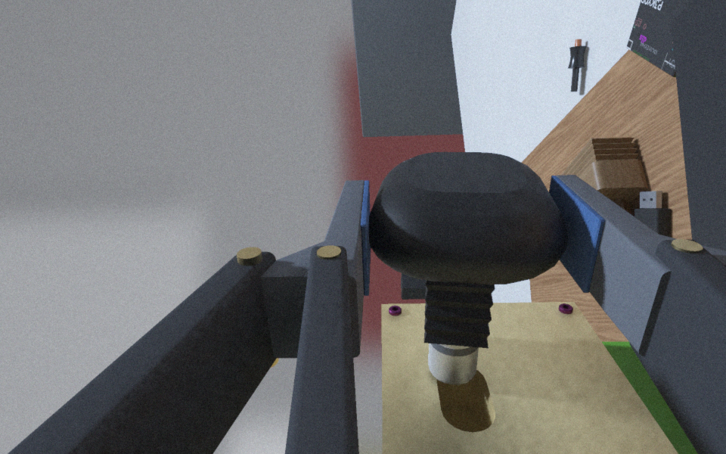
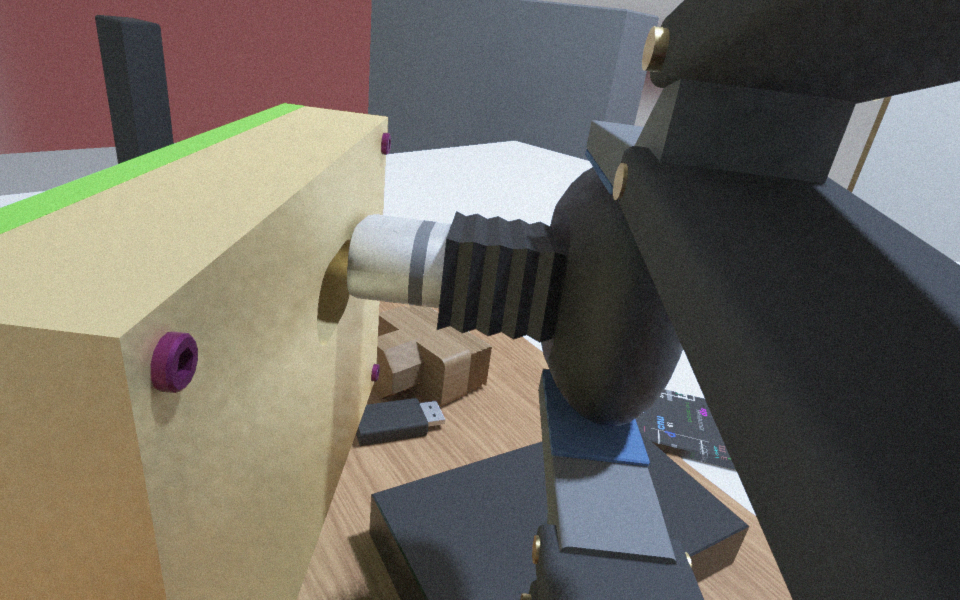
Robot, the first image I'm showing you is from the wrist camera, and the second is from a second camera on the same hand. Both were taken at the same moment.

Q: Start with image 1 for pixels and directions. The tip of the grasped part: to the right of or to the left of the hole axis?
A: left
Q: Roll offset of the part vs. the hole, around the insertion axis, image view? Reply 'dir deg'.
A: cw 8
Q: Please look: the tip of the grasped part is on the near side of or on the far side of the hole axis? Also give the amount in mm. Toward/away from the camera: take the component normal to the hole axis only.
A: 15 mm to the far side
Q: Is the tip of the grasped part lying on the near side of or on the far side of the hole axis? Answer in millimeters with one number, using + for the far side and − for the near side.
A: 15
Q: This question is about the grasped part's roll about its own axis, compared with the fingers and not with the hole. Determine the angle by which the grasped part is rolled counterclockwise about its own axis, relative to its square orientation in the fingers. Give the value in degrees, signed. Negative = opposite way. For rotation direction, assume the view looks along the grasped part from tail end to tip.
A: -8
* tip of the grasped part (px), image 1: (451, 356)
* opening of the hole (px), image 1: (464, 395)
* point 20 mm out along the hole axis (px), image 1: (468, 344)
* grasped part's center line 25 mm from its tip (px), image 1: (455, 296)
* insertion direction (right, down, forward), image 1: [0.04, 0.90, 0.43]
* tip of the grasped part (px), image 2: (360, 253)
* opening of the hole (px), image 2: (337, 290)
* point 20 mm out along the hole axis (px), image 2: (439, 302)
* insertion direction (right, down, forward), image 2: [-0.99, -0.12, -0.02]
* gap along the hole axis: 1 mm
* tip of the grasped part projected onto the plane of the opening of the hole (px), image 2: (356, 253)
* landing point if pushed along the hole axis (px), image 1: (451, 359)
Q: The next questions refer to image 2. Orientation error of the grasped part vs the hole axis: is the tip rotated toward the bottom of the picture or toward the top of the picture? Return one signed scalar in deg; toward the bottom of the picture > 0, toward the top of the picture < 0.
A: 0
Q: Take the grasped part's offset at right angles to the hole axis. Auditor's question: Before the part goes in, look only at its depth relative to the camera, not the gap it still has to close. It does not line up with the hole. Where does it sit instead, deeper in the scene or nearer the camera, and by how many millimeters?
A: Deeper in the scene, 14 mm
